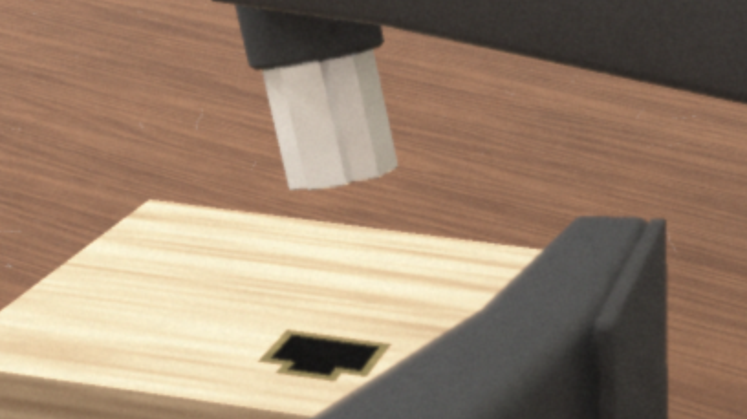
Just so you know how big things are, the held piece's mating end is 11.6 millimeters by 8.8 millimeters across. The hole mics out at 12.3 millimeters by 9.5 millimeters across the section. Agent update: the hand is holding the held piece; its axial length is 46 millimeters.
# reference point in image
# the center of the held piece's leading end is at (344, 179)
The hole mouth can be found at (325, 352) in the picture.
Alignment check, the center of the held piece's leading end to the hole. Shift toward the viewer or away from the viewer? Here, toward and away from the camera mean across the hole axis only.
Away
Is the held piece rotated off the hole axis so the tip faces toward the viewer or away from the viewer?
Toward
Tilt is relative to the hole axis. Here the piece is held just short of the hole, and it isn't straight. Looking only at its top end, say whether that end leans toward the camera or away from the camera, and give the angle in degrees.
Away from the camera, 14°
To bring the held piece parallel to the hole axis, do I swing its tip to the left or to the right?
Left
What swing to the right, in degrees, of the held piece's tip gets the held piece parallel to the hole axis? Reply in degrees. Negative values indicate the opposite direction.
-11
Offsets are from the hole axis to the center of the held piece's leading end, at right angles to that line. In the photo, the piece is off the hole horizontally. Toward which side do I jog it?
The left side
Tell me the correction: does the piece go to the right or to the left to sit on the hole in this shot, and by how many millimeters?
To the left, 2.9 millimeters
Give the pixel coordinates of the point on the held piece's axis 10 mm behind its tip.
(326, 99)
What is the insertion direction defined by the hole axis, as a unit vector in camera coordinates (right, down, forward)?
[-0.07, 0.92, 0.40]
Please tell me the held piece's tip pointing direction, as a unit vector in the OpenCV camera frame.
[0.17, 0.96, 0.21]
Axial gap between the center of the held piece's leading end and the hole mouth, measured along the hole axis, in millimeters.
25.3 mm
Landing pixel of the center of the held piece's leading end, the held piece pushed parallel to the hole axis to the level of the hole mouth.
(348, 363)
